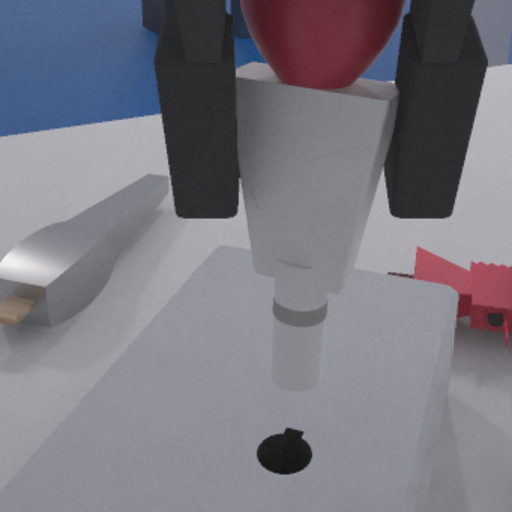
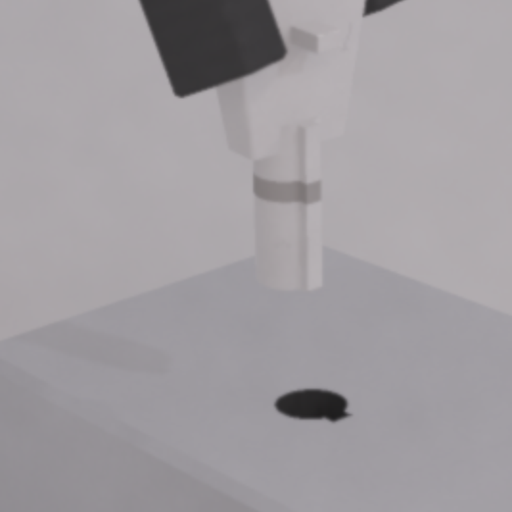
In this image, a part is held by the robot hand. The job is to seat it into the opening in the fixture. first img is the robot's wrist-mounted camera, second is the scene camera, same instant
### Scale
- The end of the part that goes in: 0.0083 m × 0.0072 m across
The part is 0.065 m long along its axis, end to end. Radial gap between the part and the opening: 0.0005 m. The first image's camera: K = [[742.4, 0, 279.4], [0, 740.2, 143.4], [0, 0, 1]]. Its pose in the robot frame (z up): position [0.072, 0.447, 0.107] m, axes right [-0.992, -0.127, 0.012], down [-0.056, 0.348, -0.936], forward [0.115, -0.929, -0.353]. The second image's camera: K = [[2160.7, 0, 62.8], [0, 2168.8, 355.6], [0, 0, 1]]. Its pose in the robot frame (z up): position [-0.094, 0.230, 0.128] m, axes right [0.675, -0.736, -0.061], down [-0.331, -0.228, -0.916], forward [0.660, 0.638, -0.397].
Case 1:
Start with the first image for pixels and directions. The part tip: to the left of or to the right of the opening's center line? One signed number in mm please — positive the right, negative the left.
+1
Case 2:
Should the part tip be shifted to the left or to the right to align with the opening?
Left
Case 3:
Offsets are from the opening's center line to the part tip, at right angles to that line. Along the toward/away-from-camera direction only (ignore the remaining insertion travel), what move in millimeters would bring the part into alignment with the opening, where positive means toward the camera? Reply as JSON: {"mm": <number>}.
{"mm": -2}
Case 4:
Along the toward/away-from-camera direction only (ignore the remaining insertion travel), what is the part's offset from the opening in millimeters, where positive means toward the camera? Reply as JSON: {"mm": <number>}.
{"mm": 2}
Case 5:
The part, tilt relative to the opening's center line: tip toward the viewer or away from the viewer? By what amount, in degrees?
1.4 deg toward
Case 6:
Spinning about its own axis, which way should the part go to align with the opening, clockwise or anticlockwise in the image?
It should go anticlockwise.
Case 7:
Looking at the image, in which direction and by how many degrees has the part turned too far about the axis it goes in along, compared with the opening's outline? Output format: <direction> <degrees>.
clockwise 5.1
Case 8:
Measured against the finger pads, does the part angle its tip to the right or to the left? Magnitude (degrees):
2.8 deg left
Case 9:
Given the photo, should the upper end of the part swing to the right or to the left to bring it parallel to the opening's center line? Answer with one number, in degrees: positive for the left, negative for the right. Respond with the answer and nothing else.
+2.1
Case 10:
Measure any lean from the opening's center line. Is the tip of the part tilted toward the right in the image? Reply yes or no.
no
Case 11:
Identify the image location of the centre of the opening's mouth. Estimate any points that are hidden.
(284, 453)
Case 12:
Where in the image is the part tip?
(295, 375)
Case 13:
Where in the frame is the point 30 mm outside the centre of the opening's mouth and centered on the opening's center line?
(287, 275)
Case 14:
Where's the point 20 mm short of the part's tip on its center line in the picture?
(304, 245)
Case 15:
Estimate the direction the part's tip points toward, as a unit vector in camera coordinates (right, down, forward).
[-0.05, 0.94, 0.33]
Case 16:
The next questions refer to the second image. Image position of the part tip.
(288, 277)
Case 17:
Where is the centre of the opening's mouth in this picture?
(311, 404)
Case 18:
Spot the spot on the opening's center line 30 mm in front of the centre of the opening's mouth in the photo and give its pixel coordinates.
(306, 146)
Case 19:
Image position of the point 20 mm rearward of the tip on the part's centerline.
(285, 102)
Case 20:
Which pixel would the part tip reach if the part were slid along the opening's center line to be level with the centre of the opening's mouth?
(291, 405)
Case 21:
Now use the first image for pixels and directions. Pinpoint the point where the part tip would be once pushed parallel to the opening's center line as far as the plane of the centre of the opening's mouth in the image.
(293, 462)
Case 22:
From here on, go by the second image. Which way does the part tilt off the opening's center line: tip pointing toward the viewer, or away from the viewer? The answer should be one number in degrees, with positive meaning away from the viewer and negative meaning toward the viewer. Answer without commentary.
+2.5
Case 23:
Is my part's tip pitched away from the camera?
Yes.
